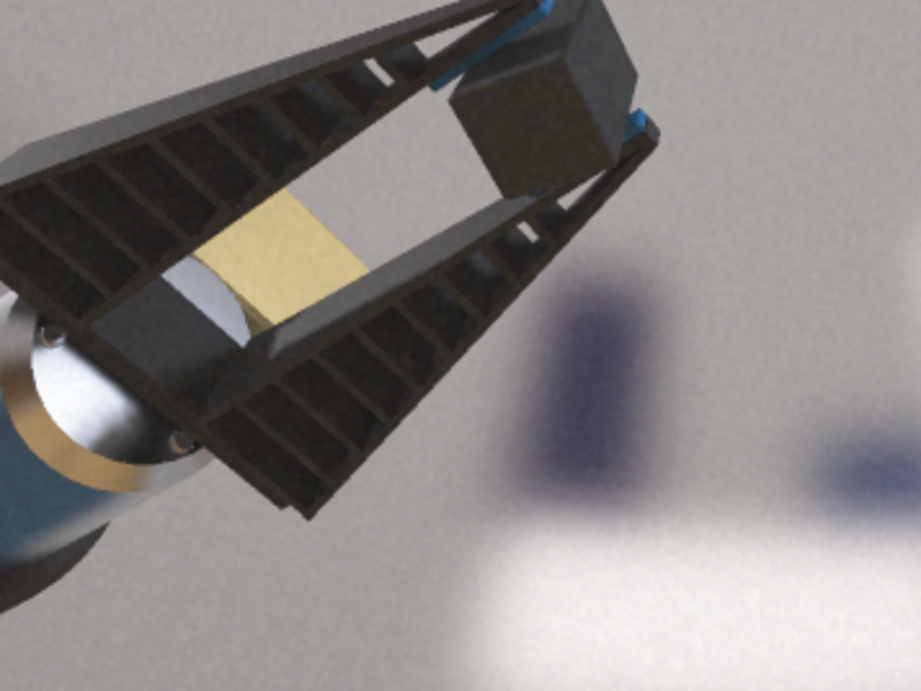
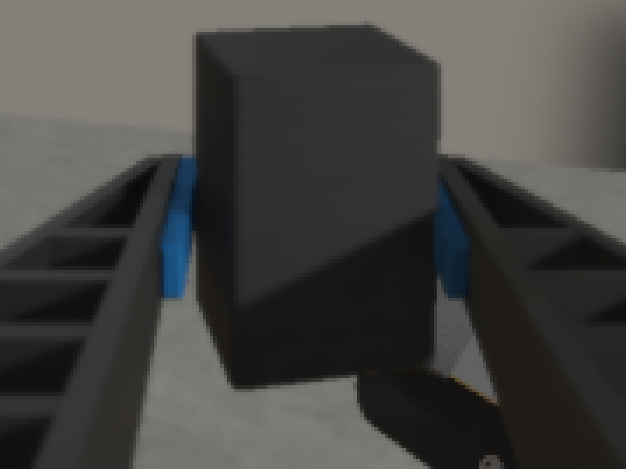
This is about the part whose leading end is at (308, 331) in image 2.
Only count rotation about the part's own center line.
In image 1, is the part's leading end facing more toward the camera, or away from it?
Toward
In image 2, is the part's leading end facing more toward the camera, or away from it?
Away
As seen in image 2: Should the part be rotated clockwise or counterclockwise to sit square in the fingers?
Clockwise
